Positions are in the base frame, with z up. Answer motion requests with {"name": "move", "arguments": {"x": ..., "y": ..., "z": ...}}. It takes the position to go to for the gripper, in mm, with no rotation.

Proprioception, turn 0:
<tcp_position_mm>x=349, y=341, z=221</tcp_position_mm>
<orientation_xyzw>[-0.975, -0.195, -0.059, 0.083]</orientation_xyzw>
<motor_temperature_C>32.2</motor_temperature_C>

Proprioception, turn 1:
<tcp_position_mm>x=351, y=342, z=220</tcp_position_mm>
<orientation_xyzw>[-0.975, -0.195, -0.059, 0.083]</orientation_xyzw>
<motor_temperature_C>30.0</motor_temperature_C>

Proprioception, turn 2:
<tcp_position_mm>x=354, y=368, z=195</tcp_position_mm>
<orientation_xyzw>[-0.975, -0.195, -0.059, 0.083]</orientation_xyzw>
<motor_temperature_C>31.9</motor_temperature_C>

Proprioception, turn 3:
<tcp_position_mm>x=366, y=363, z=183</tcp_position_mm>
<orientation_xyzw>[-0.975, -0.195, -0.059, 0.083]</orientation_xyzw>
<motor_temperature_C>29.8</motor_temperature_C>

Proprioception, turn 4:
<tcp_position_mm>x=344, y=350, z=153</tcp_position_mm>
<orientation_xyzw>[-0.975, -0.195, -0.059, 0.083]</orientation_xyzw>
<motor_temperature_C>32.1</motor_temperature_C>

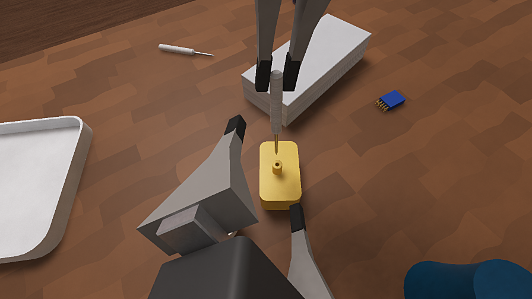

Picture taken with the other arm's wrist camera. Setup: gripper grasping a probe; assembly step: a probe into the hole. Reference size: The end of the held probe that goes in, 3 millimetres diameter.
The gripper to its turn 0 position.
{"name": "move", "arguments": {"x": 349, "y": 341, "z": 221}}
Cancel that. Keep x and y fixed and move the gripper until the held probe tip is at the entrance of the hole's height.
{"name": "move", "arguments": {"x": 344, "y": 350, "z": 151}}
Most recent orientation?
[-0.975, -0.195, -0.059, 0.083]
